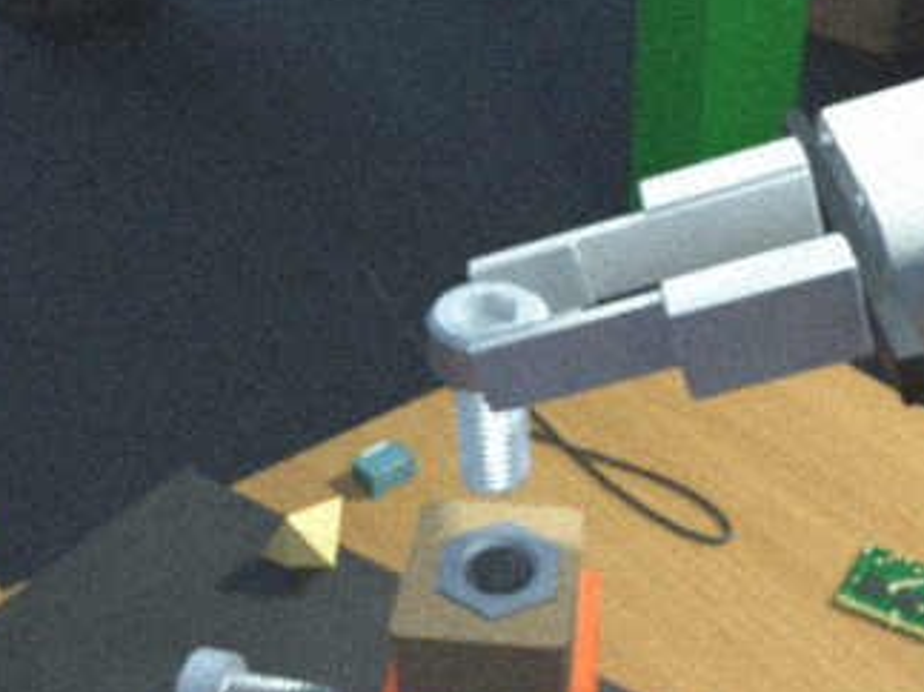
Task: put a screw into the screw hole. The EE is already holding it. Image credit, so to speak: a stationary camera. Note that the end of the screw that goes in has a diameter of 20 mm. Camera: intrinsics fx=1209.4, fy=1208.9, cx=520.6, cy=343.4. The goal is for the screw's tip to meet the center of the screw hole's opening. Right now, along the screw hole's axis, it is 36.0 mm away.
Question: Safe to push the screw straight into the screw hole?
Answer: Yes. It's lined up and straight, so push it straight in.

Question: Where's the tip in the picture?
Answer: [494, 473]

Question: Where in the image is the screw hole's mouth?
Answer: [499, 565]

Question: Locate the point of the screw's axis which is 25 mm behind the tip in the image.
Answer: [491, 403]

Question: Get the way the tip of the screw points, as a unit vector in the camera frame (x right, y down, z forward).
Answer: [0.02, 0.82, 0.57]

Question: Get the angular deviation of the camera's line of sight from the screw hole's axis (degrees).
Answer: 45

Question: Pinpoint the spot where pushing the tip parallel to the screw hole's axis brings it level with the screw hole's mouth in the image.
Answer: [498, 565]

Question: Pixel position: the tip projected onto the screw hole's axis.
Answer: [495, 473]
